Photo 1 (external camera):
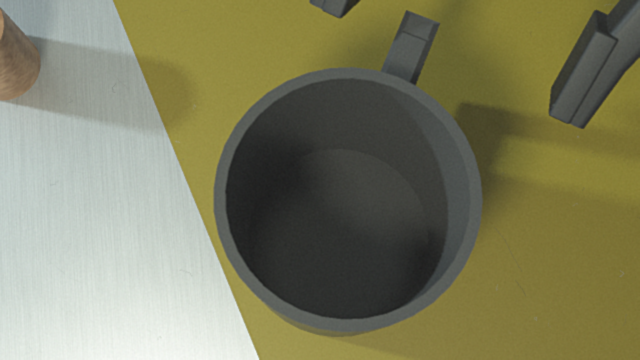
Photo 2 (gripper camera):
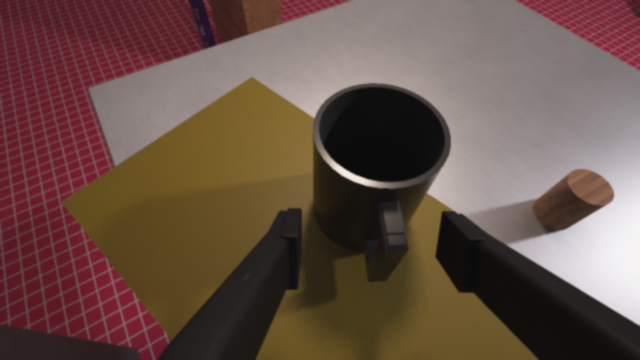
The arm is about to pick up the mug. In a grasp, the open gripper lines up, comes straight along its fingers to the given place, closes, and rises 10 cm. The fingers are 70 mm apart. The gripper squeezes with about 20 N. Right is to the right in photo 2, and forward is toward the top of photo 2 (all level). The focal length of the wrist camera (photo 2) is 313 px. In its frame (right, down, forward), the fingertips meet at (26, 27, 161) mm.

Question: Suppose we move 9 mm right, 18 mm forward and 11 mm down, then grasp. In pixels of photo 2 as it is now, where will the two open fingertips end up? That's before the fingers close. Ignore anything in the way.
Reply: (318, 210) and (440, 212)

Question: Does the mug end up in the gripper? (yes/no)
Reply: yes

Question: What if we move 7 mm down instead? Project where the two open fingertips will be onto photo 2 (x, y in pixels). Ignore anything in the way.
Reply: (302, 237) and (433, 239)

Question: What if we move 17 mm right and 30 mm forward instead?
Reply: (334, 182) and (457, 184)
